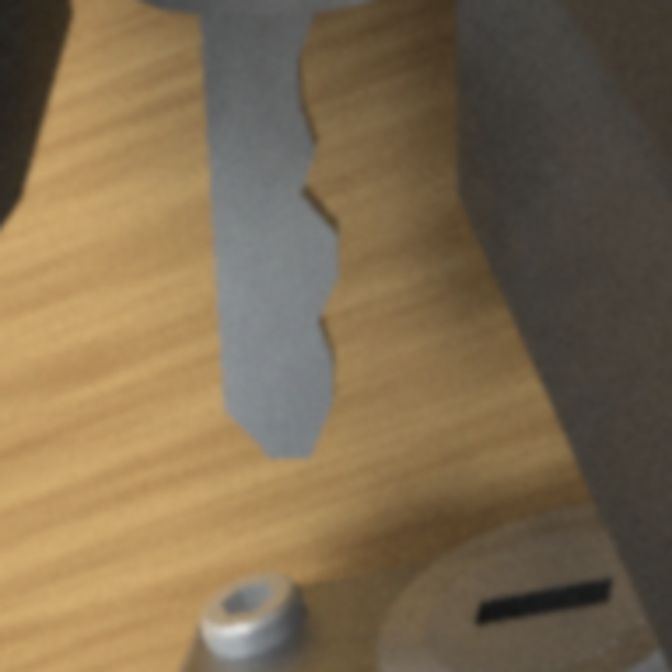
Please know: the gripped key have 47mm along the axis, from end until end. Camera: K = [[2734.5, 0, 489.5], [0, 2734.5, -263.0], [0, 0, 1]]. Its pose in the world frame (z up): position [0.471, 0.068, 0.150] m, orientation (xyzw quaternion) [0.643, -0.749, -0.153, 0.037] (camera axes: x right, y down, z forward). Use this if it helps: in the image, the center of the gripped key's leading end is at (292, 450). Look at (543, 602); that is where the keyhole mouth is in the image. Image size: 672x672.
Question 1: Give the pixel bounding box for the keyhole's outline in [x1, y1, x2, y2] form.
[473, 577, 613, 627]
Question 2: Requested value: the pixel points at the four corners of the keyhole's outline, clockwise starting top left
(480, 601), (613, 577), (609, 603), (473, 627)
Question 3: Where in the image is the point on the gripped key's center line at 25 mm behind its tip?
(267, 18)
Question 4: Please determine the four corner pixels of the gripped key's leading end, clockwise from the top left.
(275, 443), (313, 442), (310, 458), (271, 459)
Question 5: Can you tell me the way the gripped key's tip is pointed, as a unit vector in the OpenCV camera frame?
[0.04, 0.98, 0.17]
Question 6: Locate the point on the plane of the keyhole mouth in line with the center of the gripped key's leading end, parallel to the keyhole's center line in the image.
(331, 563)
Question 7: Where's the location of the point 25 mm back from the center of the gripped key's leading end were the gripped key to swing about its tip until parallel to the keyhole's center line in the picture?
(153, 45)
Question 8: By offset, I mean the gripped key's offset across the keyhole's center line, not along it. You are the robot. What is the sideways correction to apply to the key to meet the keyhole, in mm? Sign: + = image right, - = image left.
+10 mm
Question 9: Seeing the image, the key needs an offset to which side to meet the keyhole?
The right
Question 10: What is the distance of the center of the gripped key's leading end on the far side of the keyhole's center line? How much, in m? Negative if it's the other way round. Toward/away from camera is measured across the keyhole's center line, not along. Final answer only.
+0.012
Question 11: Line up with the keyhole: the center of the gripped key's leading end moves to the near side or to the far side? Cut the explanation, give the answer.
near side
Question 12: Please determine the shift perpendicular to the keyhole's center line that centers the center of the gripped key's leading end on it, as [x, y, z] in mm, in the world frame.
[1.6, -13.5, 7.8]
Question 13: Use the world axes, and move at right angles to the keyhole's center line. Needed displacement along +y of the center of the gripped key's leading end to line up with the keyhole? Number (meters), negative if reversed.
-0.013
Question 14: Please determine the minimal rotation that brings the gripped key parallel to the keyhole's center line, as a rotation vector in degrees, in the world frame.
[1, -6, 13]
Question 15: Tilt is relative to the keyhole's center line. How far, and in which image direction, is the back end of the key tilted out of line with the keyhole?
15° to the right
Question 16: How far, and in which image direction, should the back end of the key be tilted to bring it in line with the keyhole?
15° to the left
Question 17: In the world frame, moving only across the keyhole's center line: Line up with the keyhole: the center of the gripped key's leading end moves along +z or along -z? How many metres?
+z, 0.008 m
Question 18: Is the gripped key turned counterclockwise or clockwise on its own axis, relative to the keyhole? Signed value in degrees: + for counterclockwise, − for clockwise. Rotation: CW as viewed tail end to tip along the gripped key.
+8
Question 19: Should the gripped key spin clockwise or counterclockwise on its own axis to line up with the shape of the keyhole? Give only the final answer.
clockwise
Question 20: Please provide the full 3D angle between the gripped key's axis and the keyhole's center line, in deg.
15°
